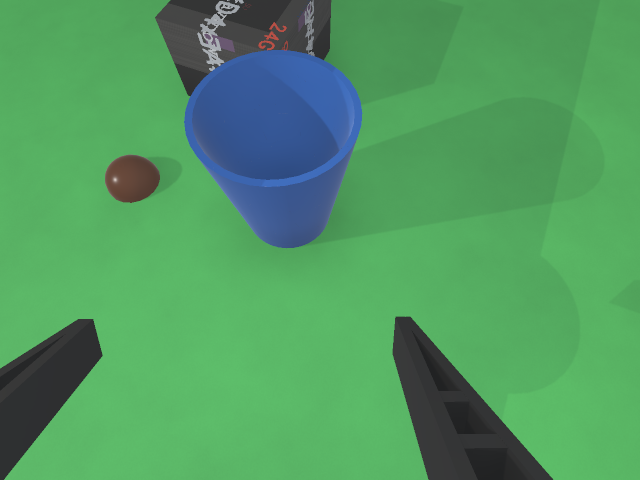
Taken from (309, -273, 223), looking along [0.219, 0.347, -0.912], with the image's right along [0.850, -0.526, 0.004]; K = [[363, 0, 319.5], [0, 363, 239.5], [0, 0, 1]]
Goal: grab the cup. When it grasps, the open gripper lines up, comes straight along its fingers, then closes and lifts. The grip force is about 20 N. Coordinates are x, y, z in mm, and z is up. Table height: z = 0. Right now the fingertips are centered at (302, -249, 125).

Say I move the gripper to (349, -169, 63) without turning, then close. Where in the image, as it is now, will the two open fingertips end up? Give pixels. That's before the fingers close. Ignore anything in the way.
(203, 175) and (352, 175)

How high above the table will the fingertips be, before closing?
63 mm

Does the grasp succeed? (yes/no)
yes

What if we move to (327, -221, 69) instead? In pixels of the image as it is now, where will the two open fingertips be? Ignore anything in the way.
(203, 272) and (378, 271)

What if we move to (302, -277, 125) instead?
(135, 440) and (463, 437)

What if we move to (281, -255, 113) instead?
(56, 403) and (340, 400)

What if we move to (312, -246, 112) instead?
(153, 316) and (408, 314)
